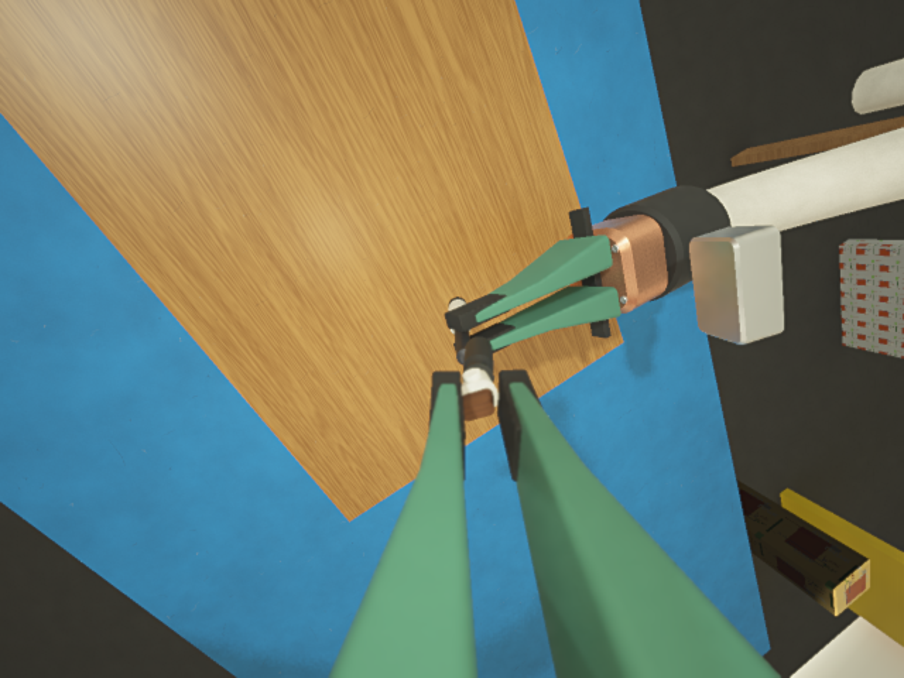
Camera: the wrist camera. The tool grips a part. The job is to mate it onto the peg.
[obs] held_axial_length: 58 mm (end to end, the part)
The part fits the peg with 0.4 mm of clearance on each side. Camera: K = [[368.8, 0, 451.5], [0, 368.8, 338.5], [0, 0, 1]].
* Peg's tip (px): [465, 358]
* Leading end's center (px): [478, 349]
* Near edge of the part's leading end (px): [476, 336]
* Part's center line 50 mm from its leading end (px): [477, 399]
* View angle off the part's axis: 22°
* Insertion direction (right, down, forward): [-0.03, -0.34, 0.94]
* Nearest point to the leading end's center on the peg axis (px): [465, 359]
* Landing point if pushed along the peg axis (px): [478, 348]

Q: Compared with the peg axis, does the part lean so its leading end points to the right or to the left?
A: Right

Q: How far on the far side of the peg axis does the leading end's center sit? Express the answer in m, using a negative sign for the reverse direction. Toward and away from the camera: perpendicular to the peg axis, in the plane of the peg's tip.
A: -0.0039

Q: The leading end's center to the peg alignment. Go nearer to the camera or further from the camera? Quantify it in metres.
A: Further, 0.0039 m
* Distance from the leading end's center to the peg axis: 0.0083 m
